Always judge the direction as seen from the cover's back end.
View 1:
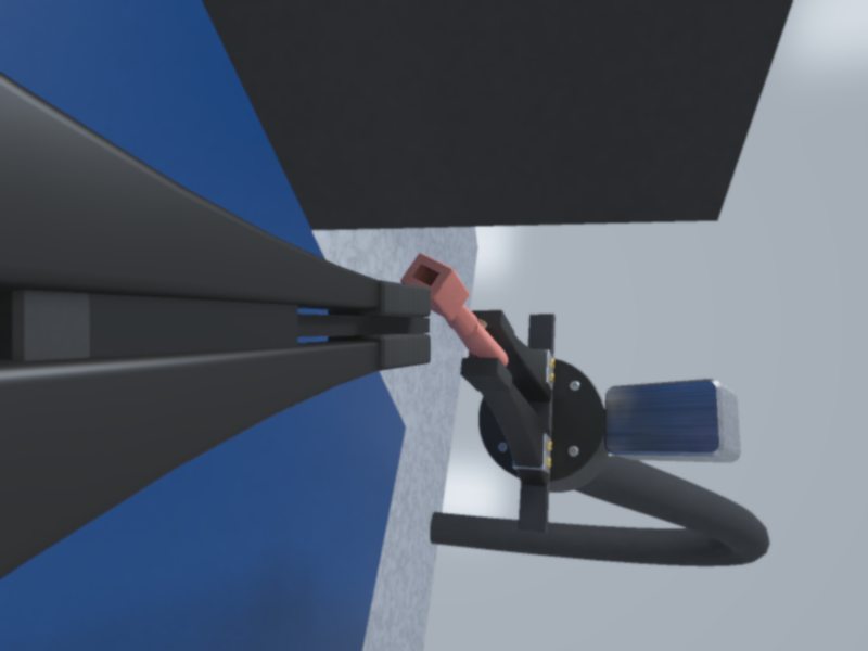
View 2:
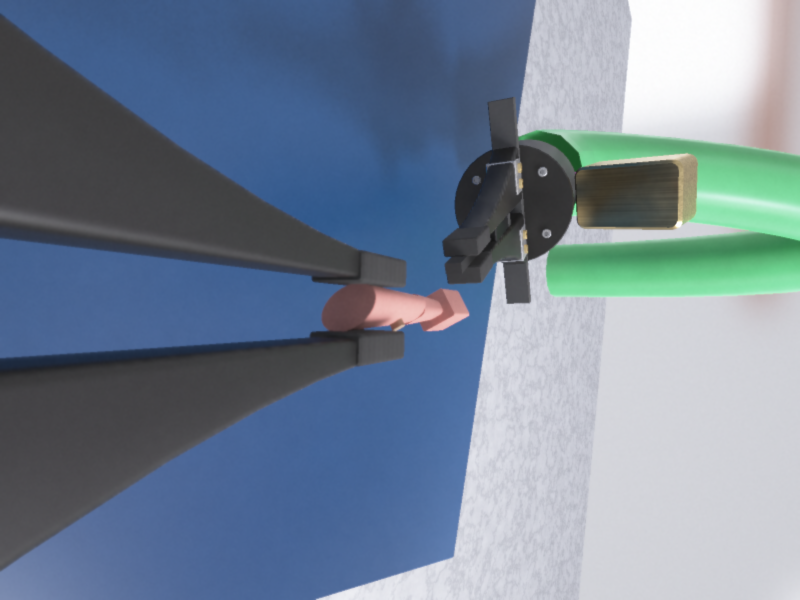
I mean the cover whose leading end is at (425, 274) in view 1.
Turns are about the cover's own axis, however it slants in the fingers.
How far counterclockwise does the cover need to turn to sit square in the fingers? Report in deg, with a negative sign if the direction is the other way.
-29.3
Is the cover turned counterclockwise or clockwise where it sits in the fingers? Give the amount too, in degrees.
29.3° counterclockwise
